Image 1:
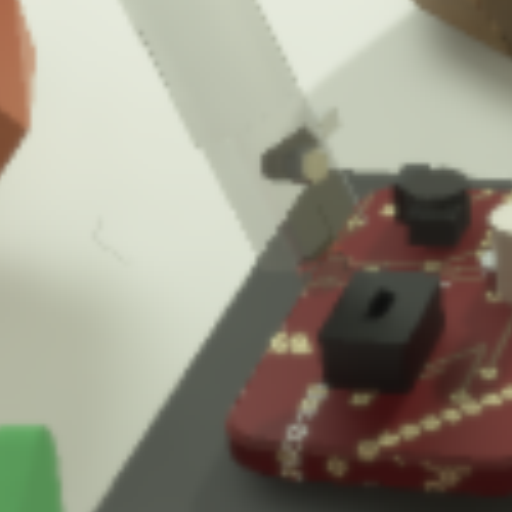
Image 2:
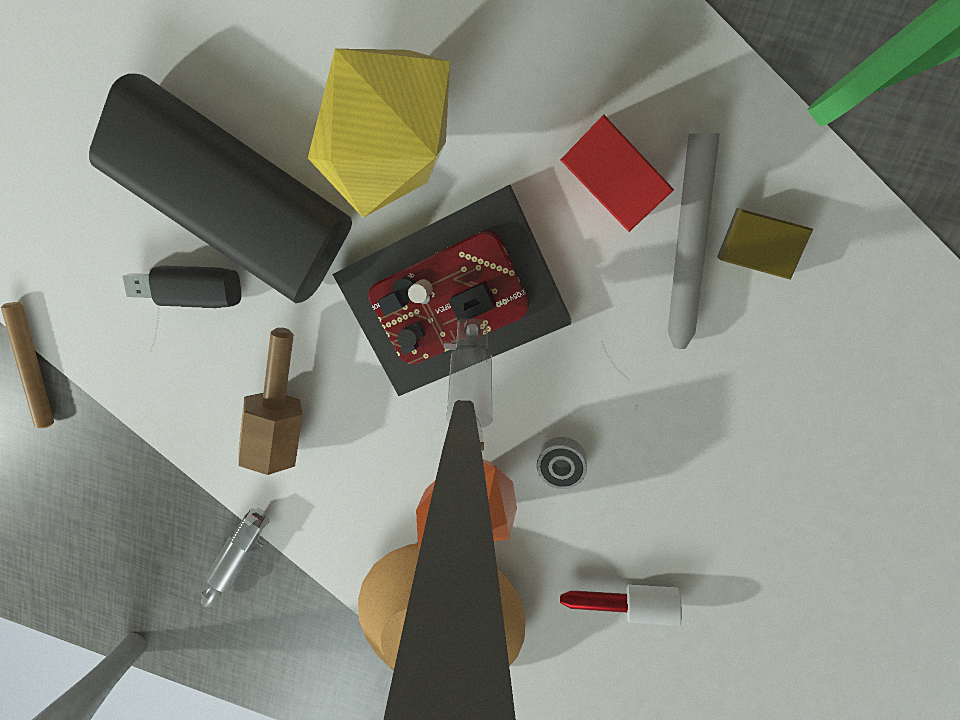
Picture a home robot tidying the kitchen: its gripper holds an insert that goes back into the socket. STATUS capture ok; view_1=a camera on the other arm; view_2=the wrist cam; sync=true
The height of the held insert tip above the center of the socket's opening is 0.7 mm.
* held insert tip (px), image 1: (334,284)
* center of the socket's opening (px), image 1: (380,304)
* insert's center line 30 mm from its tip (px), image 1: (195,11)
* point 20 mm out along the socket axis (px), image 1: (359,116)
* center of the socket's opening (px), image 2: (471,304)
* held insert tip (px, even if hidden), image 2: (472,320)
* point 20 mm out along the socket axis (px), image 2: (458,320)
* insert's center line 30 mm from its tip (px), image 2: (470,378)
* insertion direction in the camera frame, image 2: [0.17, -0.32, 0.93]
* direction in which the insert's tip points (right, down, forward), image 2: [0.01, -0.60, 0.80]
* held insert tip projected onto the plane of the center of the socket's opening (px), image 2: (472,320)
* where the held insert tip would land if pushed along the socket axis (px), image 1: (335,291)
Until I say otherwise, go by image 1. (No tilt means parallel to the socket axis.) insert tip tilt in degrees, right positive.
19
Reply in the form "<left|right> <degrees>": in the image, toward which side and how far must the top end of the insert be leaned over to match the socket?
right 19
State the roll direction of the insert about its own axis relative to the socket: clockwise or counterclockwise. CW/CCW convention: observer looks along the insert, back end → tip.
clockwise
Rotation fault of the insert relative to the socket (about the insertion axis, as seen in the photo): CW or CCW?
CW
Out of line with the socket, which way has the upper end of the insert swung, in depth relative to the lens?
Away from the lens
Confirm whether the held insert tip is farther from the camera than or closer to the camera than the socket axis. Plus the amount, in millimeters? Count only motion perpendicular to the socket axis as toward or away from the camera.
farther, 3.5 mm
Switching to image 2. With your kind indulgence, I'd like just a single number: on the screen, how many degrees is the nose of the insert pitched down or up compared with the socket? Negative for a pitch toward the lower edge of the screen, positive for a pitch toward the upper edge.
+18°
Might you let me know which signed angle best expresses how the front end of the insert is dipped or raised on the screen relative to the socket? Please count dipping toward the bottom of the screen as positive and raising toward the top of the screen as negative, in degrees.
-18°
